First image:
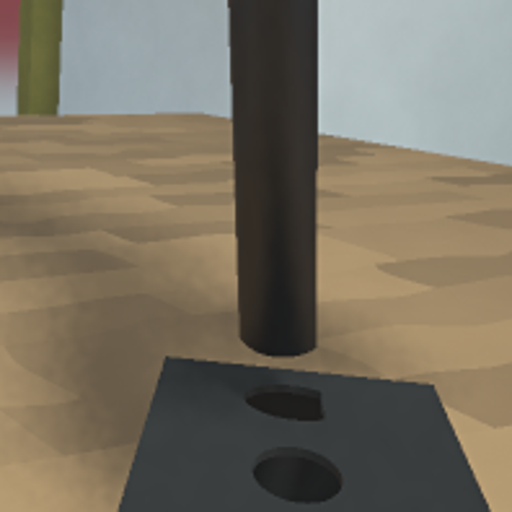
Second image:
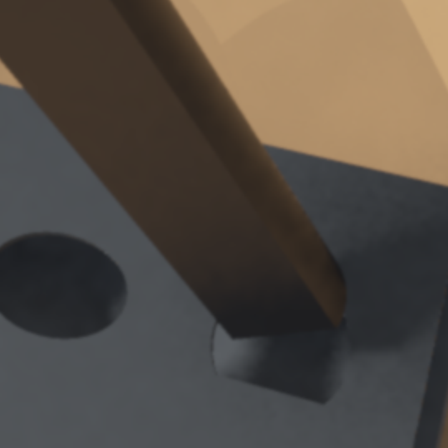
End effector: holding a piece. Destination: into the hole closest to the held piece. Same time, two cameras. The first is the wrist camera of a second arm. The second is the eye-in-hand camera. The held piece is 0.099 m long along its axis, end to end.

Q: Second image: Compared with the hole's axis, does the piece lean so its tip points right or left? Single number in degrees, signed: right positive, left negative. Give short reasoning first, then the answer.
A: Tip at (285, 301)
50 mm back along its center line: (132, 91)
If it were straight, that would be at (230, 159)
The difference has a component of 99.6 px left
At about 10.65 px/mm, that's 99.6 / 10.65 = 9.4 mm
Its upper end leans asin(9.4 / 50) = 11° that way, so its tip points right
So: 11
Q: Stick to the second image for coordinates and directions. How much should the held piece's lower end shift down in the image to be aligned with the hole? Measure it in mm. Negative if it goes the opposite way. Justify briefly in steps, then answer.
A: Tip at (285, 301), hole at (280, 345)
Gap along the axis ≈ 11.6 mm
Pushed straight in, it lands at (294, 325)
Its miss has a component of 19.4 px up in the image
Scale that way ≈ 8.06 px/mm
Offset = 19.4 / 8.06 = 2.4 mm
So: 2.4
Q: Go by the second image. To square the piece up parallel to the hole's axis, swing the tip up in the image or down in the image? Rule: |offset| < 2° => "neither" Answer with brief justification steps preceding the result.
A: Tip at (285, 301)
50 mm back along its center line: (132, 91)
If it were straight, that would be at (230, 159)
The difference has a component of 81.3 px up in the image
At about 10.15 px/mm, that's 81.3 / 10.15 = 8.0 mm
Its upper end leans asin(8.0 / 50) = 9° that way, so its tip points down in the image
So: up
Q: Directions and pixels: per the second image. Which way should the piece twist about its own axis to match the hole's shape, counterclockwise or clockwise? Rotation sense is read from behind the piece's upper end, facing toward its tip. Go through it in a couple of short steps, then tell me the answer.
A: Across its tip, its midline runs from (232, 308) to (340, 295)
Matched to the hole, that would run from (234, 292) to (338, 312)
So it's rolled about 17° counterclockwise
So: clockwise
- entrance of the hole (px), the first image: (292, 401)
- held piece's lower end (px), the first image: (282, 338)
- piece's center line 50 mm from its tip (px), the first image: (278, 73)
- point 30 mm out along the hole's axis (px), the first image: (307, 243)
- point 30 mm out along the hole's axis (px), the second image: (252, 281)
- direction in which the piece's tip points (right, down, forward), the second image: [0.37, 0.60, 0.71]
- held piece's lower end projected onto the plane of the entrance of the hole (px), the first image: (276, 398)
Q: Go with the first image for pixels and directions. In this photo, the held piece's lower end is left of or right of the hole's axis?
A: left
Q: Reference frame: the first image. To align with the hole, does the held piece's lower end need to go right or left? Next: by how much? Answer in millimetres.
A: right, 2.9 mm
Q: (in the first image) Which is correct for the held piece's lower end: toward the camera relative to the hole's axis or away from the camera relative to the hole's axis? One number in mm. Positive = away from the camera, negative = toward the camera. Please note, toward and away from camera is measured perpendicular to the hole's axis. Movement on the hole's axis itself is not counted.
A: 1.0
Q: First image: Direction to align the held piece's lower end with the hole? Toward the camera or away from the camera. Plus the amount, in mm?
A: toward, 1.0 mm
